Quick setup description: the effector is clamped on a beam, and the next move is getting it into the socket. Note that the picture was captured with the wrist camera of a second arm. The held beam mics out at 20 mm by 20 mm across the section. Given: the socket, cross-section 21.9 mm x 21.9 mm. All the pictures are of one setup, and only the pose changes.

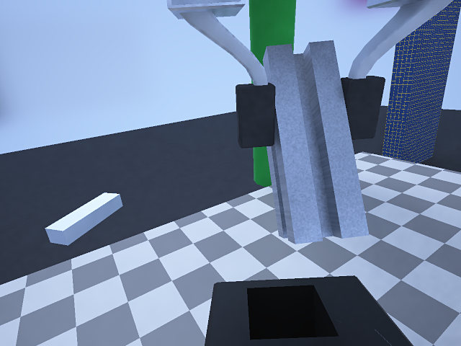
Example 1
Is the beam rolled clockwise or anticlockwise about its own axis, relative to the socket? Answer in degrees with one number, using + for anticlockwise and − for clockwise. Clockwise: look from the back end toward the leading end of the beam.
5
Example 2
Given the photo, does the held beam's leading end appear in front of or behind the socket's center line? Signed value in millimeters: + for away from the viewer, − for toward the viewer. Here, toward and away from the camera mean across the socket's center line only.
9
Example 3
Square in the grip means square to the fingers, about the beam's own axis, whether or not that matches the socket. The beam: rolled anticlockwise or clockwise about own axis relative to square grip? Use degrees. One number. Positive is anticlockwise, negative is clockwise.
0
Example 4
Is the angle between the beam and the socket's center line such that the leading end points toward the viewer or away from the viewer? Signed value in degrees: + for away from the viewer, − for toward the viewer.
-15
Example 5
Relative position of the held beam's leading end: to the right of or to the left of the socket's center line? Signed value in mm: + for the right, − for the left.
10

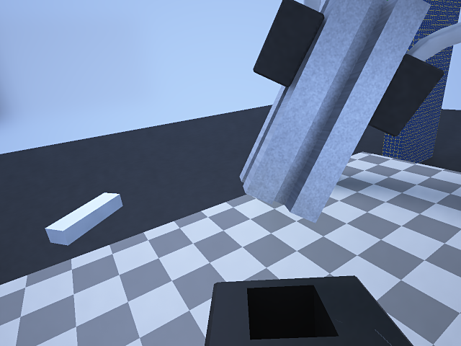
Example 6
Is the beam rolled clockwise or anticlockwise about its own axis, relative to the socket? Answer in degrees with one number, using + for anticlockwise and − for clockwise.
4
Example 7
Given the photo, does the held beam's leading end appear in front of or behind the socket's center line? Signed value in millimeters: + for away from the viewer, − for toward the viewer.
5
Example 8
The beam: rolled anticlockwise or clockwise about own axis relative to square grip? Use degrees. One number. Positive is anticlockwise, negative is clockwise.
4
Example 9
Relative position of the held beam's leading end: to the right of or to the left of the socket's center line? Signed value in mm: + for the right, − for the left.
-2

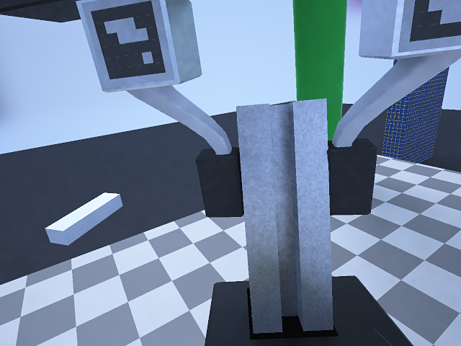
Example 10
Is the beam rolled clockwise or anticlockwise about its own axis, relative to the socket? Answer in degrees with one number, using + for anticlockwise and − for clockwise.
0
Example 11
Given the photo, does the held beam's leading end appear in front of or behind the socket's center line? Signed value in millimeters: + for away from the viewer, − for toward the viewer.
0
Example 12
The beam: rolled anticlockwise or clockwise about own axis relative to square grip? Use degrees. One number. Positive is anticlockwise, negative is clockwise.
8
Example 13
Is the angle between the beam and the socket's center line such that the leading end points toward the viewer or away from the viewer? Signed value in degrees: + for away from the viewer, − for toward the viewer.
0
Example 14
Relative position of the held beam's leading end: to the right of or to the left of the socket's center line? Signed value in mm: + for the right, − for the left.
0

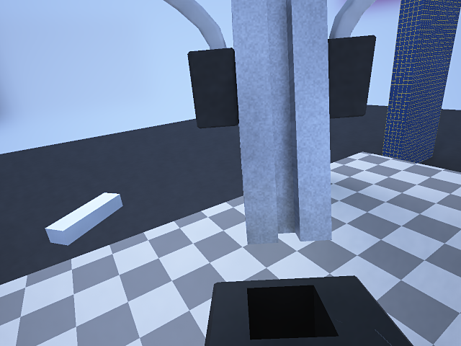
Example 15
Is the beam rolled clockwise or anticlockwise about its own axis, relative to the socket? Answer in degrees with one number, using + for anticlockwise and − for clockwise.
0
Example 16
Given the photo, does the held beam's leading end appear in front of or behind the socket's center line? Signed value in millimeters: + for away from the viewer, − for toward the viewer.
0
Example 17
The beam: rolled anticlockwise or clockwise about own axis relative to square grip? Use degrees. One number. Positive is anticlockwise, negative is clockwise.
0
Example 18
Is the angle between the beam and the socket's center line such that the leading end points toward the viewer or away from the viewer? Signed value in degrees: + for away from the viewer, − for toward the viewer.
0
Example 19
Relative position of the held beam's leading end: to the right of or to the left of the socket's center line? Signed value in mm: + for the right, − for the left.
0

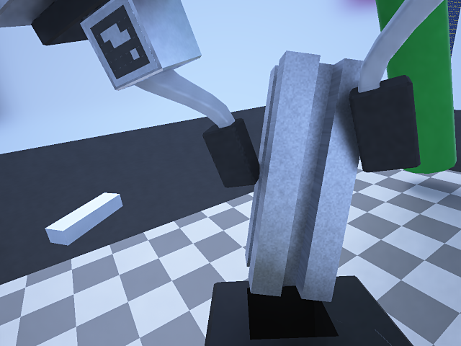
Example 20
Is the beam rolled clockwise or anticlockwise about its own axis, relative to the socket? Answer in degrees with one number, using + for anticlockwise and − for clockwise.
2
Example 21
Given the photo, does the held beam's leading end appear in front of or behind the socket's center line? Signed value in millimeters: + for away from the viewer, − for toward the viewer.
0
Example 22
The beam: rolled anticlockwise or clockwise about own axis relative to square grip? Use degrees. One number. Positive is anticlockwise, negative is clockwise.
32
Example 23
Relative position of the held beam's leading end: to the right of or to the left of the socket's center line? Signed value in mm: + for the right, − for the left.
-1

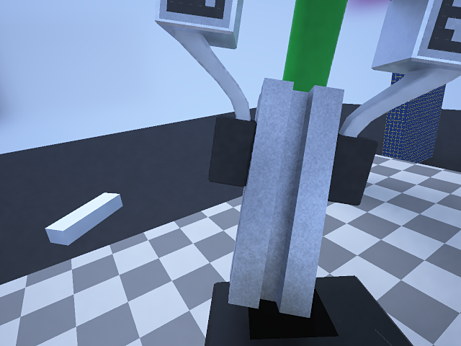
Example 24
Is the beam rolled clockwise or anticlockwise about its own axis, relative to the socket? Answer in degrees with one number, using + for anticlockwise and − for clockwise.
0
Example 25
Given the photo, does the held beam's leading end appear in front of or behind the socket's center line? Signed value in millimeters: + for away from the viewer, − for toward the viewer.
-2
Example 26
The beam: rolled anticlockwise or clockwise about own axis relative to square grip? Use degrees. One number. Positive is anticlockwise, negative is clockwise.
0
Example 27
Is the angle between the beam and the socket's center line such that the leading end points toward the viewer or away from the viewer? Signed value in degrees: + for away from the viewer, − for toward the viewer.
-11
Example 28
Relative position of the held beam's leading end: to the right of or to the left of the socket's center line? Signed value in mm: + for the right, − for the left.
-6

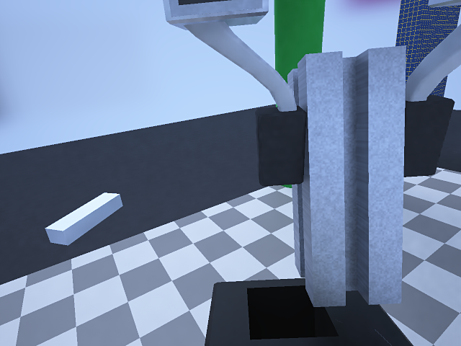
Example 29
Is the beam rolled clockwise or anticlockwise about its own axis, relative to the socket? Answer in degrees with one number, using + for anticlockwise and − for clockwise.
0
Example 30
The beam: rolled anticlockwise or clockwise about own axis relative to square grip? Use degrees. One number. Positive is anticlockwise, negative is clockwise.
0
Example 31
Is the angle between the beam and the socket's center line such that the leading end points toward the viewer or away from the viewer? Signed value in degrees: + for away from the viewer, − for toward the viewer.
0
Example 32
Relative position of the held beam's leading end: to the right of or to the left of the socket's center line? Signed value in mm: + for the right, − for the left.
15
